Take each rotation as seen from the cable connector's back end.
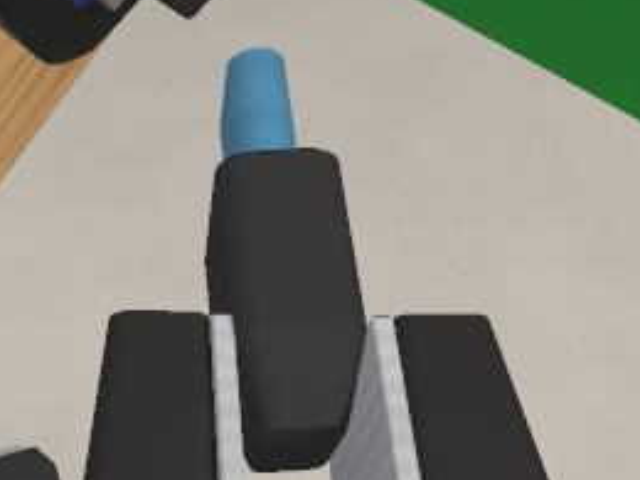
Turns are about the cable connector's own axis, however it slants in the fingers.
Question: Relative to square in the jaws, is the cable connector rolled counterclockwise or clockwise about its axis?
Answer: Counterclockwise
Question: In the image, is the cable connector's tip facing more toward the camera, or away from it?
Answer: Away
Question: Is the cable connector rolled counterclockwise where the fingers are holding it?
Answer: Yes
